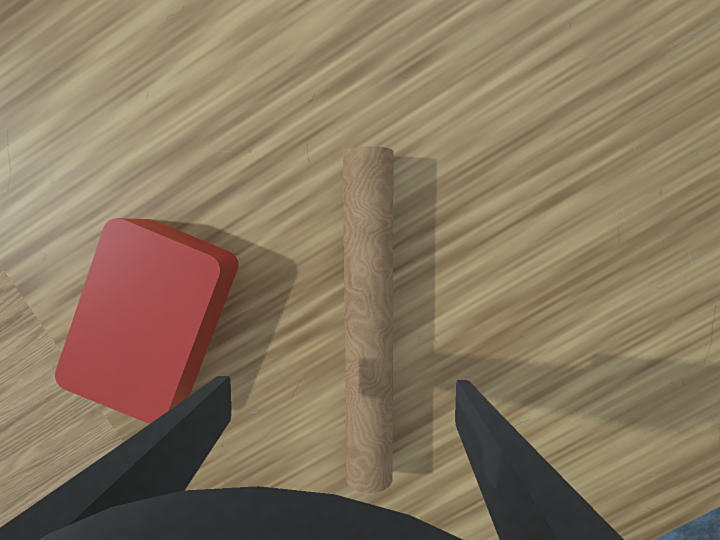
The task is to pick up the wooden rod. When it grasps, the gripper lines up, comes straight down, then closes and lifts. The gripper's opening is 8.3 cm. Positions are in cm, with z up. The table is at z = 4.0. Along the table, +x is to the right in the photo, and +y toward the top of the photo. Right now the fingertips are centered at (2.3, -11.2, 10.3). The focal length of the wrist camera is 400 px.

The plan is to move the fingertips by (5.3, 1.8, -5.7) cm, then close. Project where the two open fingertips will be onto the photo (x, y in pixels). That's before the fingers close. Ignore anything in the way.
(373, 316) and (539, 318)

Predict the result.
A finger hits the wooden rod on the way in.

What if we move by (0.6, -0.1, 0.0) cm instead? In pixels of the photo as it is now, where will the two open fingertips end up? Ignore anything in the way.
(246, 400) and (471, 404)

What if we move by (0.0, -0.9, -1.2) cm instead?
(242, 404) and (448, 408)

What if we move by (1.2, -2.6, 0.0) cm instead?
(265, 463) and (486, 468)

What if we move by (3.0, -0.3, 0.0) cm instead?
(310, 406) and (536, 411)

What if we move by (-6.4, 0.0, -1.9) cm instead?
(96, 376) and (291, 379)

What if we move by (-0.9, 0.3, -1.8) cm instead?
(225, 371) and (425, 374)

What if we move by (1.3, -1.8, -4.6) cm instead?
(290, 392) and (461, 395)

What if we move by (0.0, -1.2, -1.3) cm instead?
(243, 410) and (447, 414)
